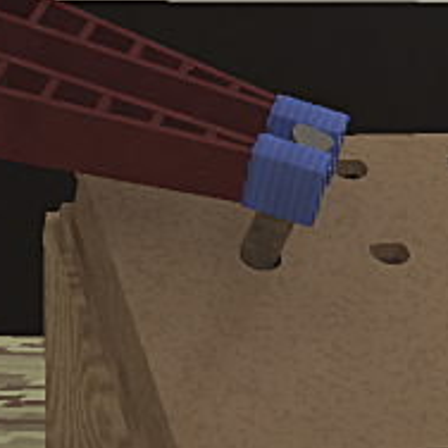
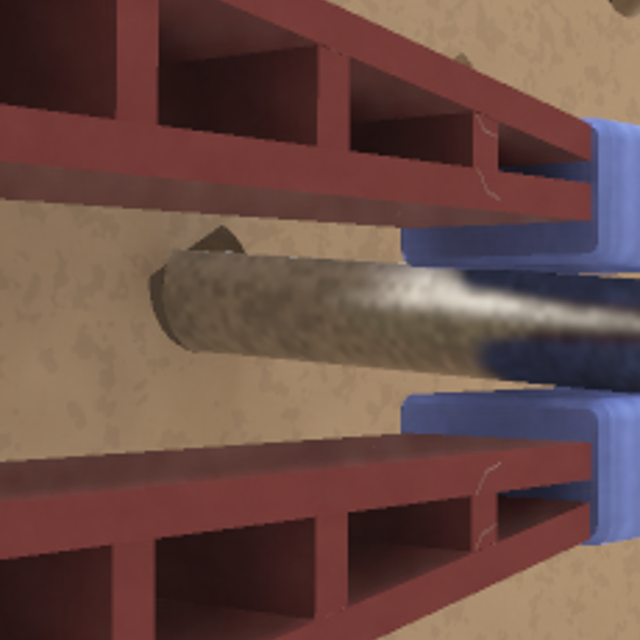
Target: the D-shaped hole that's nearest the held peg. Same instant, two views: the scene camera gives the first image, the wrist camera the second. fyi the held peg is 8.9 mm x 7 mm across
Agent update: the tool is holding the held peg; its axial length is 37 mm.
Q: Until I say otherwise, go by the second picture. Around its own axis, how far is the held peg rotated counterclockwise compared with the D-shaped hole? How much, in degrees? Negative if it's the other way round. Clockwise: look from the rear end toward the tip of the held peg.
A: -31

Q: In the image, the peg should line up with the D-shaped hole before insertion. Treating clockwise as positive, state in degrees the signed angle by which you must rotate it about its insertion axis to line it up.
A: -31°

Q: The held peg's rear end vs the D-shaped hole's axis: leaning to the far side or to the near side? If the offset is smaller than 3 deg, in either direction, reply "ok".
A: far side

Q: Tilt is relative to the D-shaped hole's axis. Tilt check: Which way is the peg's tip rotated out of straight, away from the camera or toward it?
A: The tip is rotated 9° toward the camera.

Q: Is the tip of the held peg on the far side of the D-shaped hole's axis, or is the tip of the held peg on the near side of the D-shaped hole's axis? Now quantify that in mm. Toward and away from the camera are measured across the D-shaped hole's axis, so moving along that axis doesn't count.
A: near side, 0.7 mm

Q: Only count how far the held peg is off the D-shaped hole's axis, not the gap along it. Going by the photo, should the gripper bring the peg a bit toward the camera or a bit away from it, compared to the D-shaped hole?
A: A bit away from the camera, 0.7 mm.

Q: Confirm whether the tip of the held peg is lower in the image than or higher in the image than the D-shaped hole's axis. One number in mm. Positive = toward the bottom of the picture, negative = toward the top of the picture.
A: 0.2

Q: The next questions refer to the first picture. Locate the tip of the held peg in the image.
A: (258, 253)

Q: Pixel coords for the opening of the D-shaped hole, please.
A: (260, 256)

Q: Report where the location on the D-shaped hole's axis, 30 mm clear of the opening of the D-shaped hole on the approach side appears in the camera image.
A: (286, 150)

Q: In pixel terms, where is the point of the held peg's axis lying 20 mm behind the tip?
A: (287, 191)

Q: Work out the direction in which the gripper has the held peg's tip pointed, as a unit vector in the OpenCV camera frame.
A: [-0.36, 0.68, 0.64]

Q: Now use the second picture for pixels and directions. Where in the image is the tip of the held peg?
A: (203, 287)

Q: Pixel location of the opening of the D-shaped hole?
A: (202, 285)

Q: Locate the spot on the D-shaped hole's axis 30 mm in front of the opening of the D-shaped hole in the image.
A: (549, 279)

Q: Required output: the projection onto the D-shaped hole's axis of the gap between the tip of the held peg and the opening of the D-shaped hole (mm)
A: 0.9 mm

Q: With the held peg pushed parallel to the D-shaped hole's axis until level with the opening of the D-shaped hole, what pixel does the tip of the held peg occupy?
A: (195, 287)

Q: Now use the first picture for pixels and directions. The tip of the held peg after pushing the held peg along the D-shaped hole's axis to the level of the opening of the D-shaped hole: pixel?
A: (257, 256)
